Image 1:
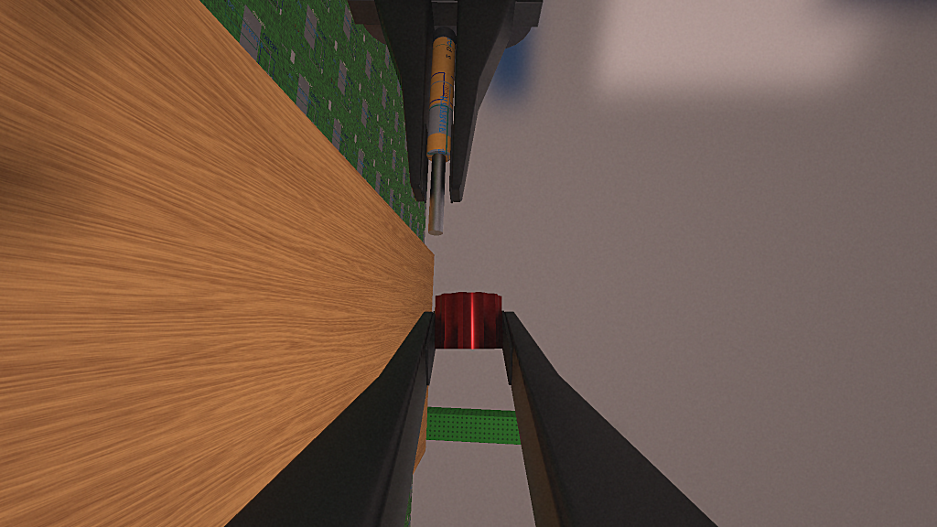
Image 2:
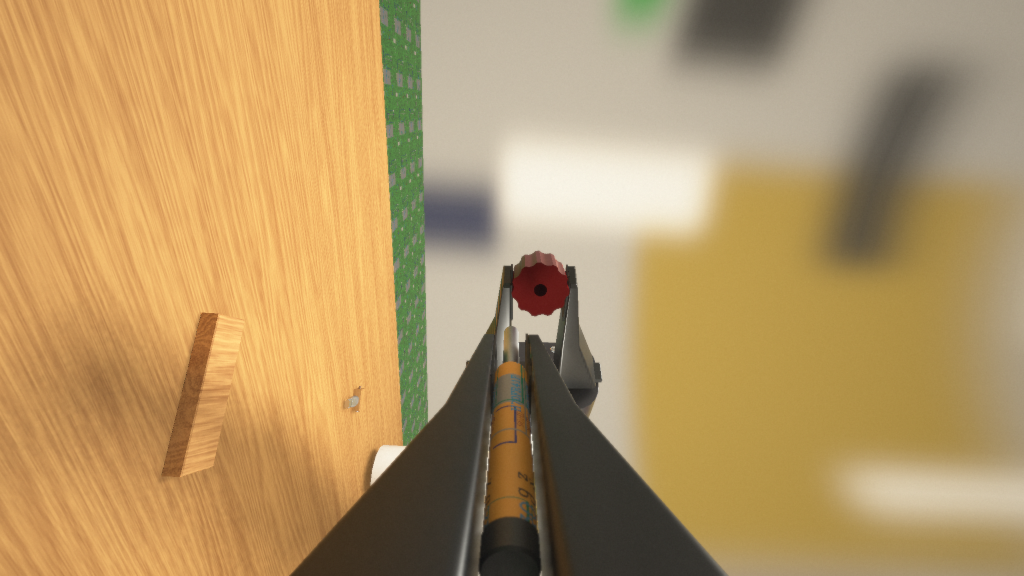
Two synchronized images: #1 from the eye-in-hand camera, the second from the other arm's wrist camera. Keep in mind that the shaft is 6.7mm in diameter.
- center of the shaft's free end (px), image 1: [435, 232]
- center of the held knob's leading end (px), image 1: [468, 296]
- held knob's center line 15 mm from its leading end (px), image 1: [468, 329]
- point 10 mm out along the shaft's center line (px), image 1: [434, 254]
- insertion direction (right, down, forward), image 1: [0.02, -0.96, 0.28]
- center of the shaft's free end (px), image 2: [511, 332]
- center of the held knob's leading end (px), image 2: [540, 290]
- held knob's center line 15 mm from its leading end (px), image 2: [539, 280]
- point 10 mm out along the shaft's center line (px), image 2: [511, 324]
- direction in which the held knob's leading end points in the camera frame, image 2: [-0.02, 0.33, -0.94]
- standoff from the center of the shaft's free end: 26.5 mm
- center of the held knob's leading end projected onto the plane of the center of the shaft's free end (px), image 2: [544, 308]
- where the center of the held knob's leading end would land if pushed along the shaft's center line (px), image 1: [469, 242]
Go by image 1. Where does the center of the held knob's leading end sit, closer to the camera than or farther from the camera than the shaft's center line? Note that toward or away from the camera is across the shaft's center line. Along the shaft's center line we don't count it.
farther
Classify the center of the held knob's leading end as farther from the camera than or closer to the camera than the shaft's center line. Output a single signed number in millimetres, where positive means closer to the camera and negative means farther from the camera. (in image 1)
-11.4
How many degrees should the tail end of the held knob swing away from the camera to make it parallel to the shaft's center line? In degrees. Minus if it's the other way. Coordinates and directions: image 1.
-2
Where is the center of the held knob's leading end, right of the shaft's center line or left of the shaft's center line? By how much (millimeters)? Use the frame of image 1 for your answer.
15.9 mm right
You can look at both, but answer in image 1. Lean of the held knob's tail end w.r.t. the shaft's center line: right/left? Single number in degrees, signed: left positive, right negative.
-1
